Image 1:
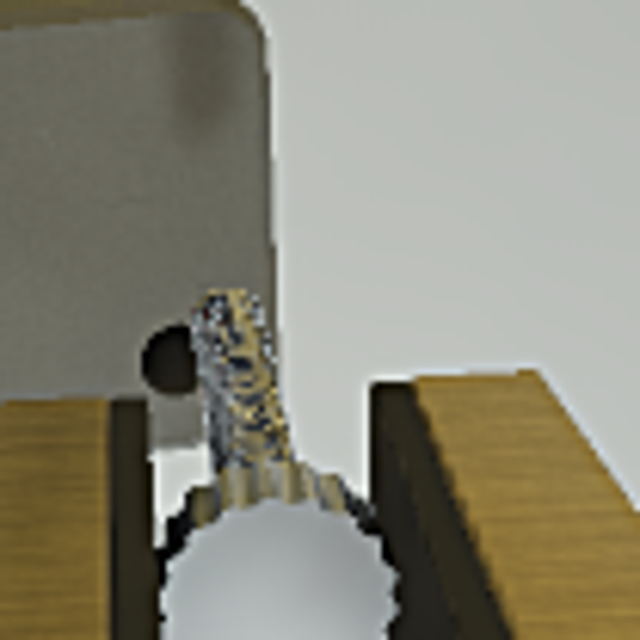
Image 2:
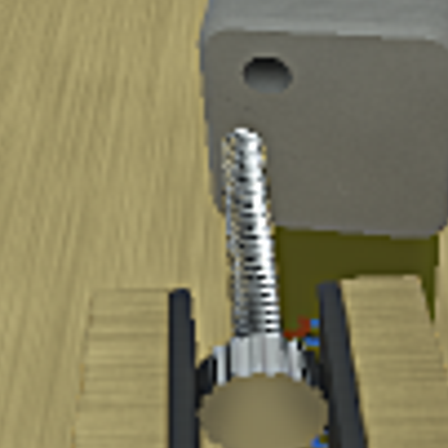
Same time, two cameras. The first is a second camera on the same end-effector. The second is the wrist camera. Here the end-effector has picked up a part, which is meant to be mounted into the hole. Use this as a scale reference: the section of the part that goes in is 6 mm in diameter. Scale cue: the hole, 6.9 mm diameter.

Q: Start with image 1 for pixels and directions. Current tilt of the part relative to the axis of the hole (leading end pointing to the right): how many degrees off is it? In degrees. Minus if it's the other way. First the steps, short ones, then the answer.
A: Leading end at (226, 319)
30 mm back along its center line: (257, 491)
If it were straight, that would be at (338, 459)
The difference has a component of 78.4 px to the left
At about 14.38 px/mm, that's 78.4 / 14.38 = 5.5 mm
Its tail end leans asin(5.5 / 30) = 11° that way, so its leading end points to the right
So: 11
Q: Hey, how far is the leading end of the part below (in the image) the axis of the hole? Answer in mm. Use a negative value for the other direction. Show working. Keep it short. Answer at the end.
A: Leading end at (226, 319), hole at (177, 360)
Gap along the axis ≈ 7.9 mm
Pushed straight in, it lands at (204, 291)
Its miss has a component of 67.5 px toward the top of the picture
Scale that way ≈ 10.7 px/mm
Offset = 67.5 / 10.7 = 6.3 mm
So: -6.3
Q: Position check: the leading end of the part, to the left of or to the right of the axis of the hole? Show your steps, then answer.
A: Leading end at (226, 319), hole at (177, 360)
Gap along the axis ≈ 7.9 mm
Pushed straight in, it lands at (204, 291)
Its miss has a component of 26.3 px to the right
Scale that way ≈ 11.04 px/mm
Offset = 26.3 / 11.04 = 2.4 mm
So: right
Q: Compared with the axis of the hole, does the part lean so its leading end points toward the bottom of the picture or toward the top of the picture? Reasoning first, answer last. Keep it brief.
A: Leading end at (226, 319)
30 mm back along its center line: (257, 491)
If it were straight, that would be at (338, 459)
The difference has a component of 27.4 px toward the bottom of the picture
At about 13.68 px/mm, that's 27.4 / 13.68 = 2.0 mm
Its tail end leans asin(2.0 / 30) = 4° that way, so its leading end points toward the top of the picture
So: up
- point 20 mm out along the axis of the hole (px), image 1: (235, 447)
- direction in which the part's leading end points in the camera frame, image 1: [-0.05, -0.39, 0.92]
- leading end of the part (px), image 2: (242, 145)
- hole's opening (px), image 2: (267, 75)
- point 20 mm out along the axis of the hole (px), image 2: (248, 178)
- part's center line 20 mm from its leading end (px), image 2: (250, 251)
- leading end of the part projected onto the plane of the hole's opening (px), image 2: (249, 107)
